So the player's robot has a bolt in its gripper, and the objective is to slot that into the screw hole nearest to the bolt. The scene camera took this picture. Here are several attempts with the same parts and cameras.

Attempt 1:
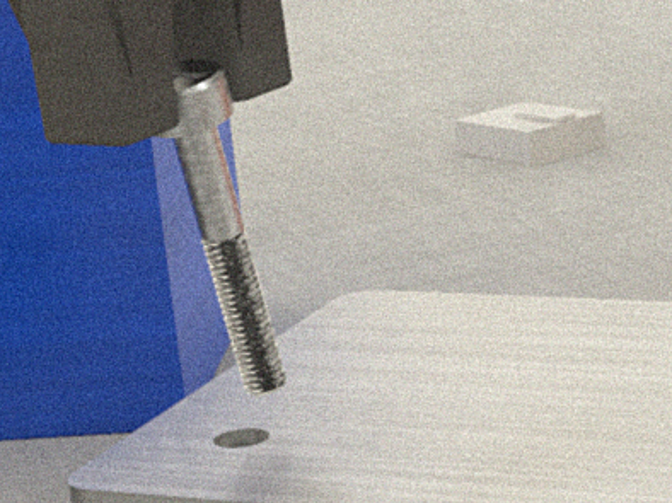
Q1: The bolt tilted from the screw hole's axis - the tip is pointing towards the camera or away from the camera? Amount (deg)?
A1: 10° away
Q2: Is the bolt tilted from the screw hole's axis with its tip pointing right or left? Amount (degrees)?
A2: 8° right
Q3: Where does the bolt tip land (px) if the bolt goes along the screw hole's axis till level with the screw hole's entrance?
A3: (272, 434)

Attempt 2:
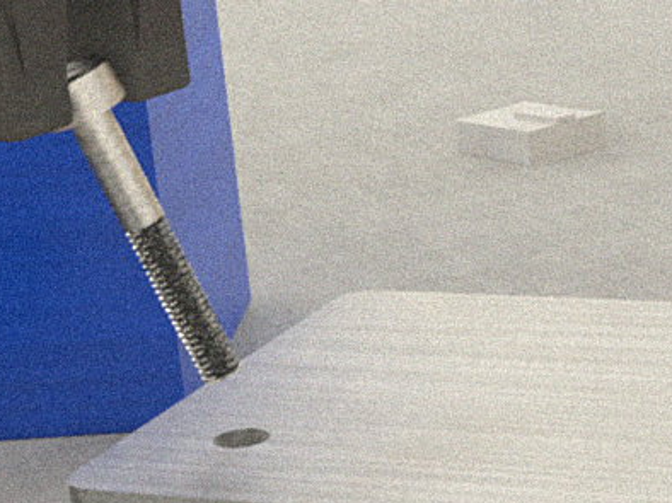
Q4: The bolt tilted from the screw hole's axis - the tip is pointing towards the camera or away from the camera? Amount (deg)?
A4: 1° away
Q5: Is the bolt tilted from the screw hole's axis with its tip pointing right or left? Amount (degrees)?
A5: 19° right
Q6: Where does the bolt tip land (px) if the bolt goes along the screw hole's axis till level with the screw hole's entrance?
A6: (230, 436)

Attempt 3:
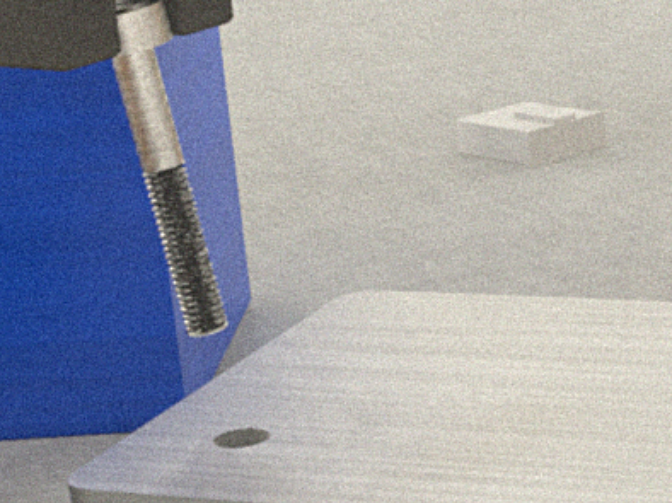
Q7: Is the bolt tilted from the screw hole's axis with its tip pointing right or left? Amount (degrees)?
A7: 8° right
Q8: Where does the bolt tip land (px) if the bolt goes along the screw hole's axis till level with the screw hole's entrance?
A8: (219, 423)

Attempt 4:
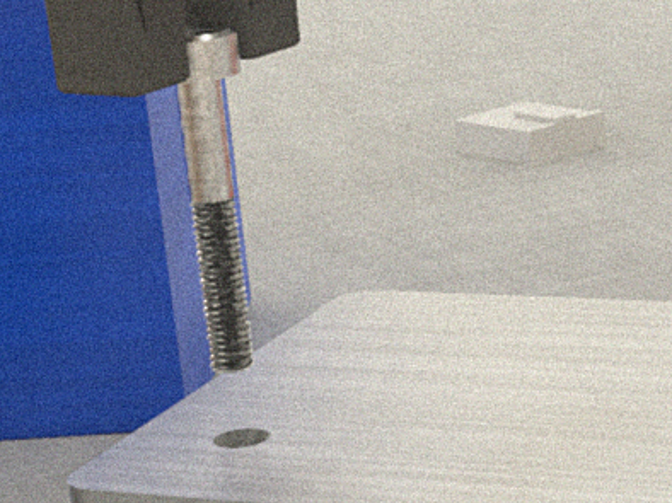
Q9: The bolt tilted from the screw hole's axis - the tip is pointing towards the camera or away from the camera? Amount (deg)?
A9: 0°
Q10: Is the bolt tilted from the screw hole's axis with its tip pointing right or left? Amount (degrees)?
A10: 0°
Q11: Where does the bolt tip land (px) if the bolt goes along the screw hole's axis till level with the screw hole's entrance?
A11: (241, 438)

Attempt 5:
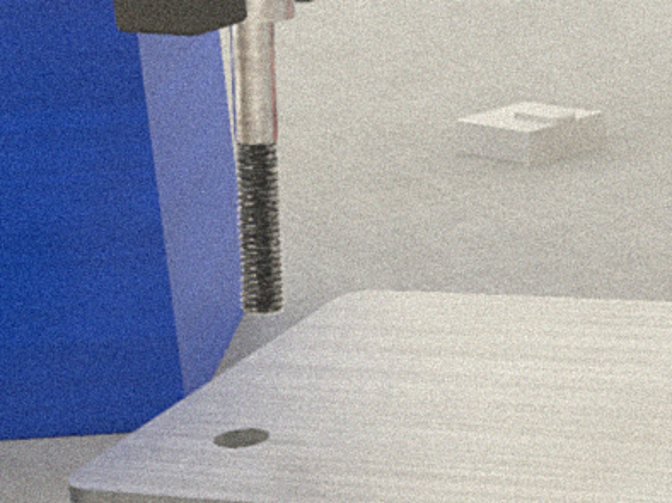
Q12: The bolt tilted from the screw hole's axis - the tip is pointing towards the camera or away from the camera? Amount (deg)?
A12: 1° towards
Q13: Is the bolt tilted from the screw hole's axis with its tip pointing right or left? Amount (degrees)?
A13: 4° left
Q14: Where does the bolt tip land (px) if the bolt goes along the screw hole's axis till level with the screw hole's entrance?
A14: (275, 420)

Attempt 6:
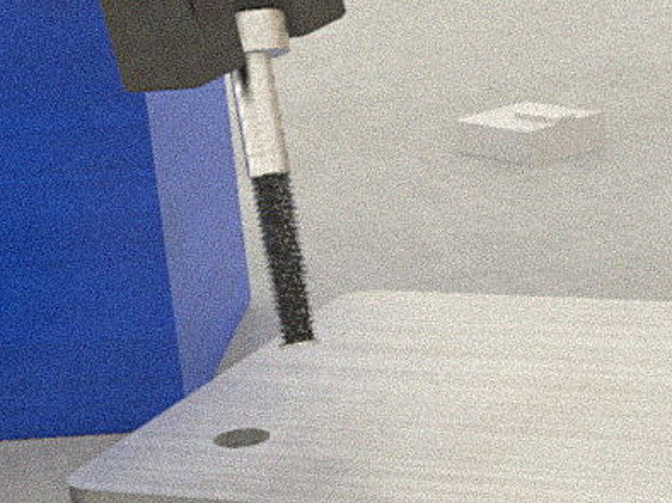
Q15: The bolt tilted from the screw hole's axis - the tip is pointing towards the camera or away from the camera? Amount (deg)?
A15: 19° towards
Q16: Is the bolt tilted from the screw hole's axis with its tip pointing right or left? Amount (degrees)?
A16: 3° right
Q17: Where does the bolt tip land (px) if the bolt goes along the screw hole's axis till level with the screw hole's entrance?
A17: (309, 423)

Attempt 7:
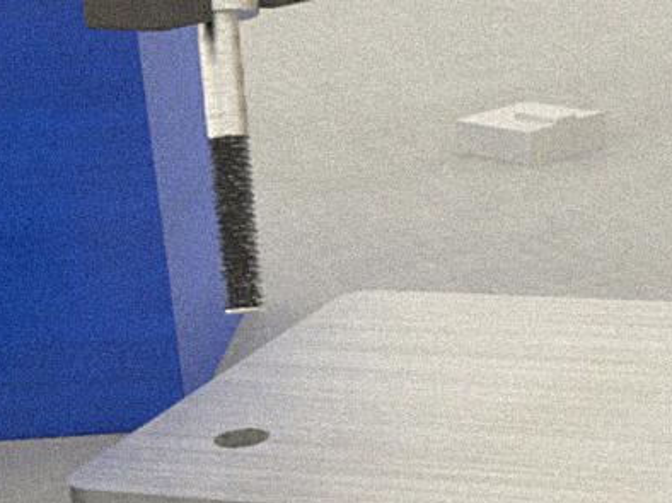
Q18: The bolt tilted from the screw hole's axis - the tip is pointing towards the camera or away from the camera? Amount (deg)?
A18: 19° towards
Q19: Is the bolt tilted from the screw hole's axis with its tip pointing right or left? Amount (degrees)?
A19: 1° left
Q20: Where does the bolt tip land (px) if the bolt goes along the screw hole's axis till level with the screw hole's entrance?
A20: (259, 433)

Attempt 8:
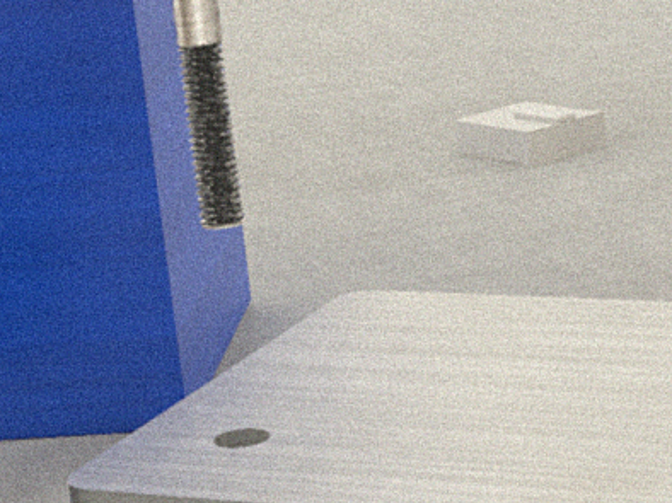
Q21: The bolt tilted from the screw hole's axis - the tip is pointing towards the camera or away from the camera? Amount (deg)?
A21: 3° towards
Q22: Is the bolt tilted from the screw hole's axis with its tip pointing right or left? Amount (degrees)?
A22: 0°
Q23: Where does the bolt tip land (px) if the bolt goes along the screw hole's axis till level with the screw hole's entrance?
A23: (251, 453)
